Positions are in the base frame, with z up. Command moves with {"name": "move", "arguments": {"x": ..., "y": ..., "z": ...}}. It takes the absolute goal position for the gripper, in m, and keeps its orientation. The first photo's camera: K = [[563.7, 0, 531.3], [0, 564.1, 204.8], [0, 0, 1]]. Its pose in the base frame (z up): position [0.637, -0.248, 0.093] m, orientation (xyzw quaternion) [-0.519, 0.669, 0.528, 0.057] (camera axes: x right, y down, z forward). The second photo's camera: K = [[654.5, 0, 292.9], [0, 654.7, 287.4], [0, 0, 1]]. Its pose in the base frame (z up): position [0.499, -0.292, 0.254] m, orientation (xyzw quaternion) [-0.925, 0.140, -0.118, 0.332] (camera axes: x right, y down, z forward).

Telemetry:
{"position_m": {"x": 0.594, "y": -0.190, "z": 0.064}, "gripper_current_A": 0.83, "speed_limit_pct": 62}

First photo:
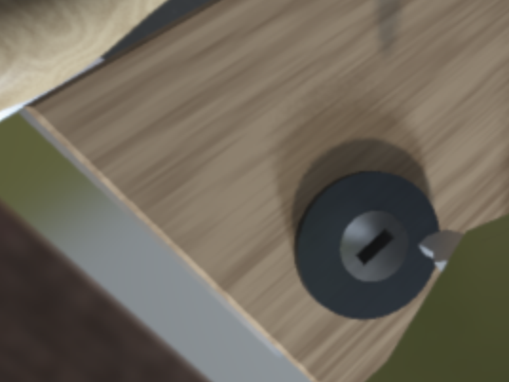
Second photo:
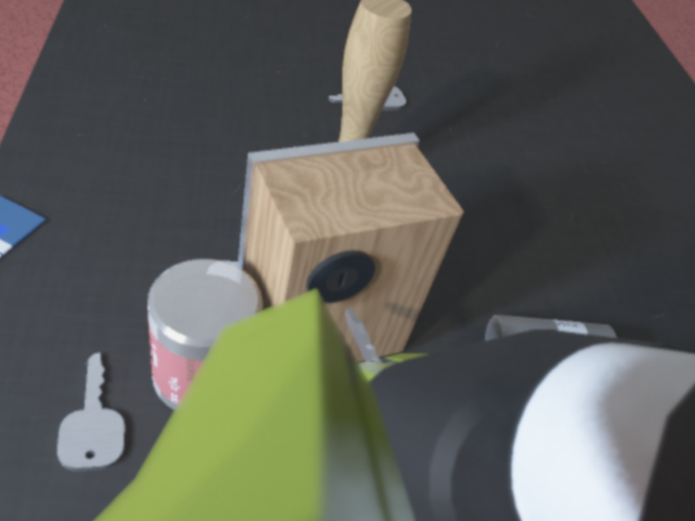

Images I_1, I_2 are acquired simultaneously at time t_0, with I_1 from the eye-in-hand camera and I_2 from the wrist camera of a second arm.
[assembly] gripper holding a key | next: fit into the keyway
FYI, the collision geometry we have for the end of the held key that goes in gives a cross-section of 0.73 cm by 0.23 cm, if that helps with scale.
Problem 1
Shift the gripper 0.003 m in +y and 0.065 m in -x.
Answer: {"name": "move", "arguments": {"x": 0.529, "y": -0.187, "z": 0.064}}
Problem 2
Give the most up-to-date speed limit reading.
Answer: 62%
